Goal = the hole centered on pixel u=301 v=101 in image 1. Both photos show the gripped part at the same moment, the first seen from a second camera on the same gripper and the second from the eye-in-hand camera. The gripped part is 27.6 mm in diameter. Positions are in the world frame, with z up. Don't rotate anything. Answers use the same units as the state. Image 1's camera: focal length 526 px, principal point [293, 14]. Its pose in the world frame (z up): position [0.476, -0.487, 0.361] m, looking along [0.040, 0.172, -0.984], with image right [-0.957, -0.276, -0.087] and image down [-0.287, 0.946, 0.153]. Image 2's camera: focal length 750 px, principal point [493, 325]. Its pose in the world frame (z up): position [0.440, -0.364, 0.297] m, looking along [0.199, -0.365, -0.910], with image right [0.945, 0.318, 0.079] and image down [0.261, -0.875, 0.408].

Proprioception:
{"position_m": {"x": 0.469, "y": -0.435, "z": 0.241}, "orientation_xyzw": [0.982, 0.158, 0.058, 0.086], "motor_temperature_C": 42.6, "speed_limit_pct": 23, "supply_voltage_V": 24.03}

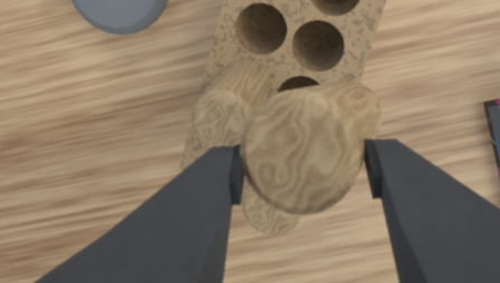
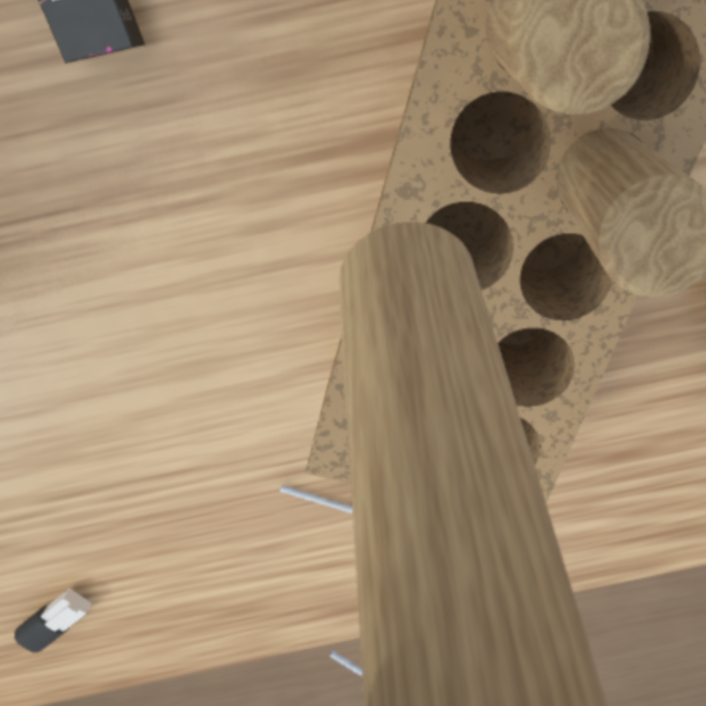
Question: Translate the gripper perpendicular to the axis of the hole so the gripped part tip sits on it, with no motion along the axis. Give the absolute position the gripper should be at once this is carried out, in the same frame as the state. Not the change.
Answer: {"x": 0.488, "y": -0.413, "z": 0.241}

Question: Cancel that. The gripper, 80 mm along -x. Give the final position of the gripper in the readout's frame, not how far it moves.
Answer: {"x": 0.389, "y": -0.435, "z": 0.241}

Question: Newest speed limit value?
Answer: 23%
